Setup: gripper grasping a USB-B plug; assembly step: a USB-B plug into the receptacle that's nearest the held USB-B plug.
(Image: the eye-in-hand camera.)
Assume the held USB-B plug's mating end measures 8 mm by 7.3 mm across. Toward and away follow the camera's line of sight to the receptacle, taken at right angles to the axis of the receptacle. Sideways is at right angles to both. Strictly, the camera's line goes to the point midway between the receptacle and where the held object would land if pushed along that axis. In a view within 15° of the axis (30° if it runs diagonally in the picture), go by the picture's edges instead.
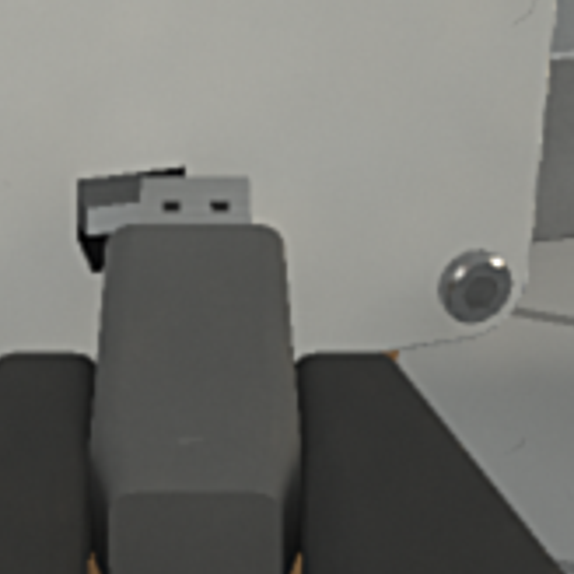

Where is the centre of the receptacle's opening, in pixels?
[130, 221]
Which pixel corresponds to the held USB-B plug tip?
[195, 220]
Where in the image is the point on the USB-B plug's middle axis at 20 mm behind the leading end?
[195, 340]
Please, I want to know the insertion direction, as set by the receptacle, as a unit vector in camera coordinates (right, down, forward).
[-0.35, -0.43, 0.83]
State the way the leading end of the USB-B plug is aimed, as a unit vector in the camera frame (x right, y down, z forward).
[0.00, -0.44, 0.90]
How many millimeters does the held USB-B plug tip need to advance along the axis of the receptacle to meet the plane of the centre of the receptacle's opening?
1.6 mm
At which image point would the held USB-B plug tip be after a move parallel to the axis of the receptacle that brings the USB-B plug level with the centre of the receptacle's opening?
[188, 211]
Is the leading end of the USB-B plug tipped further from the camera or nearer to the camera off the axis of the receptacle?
Further
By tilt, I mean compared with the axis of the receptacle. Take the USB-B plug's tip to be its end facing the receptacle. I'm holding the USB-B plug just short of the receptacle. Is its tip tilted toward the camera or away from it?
Away from the camera.
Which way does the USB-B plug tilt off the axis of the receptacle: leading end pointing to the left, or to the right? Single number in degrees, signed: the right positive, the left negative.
16
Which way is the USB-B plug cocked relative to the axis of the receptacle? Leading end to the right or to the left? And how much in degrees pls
16° right
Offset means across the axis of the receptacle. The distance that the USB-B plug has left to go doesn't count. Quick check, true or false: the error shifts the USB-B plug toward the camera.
False
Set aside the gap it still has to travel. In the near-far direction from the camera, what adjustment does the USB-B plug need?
Move it nearer the camera.
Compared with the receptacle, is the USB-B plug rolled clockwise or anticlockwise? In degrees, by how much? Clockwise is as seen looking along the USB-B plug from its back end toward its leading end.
2° anticlockwise
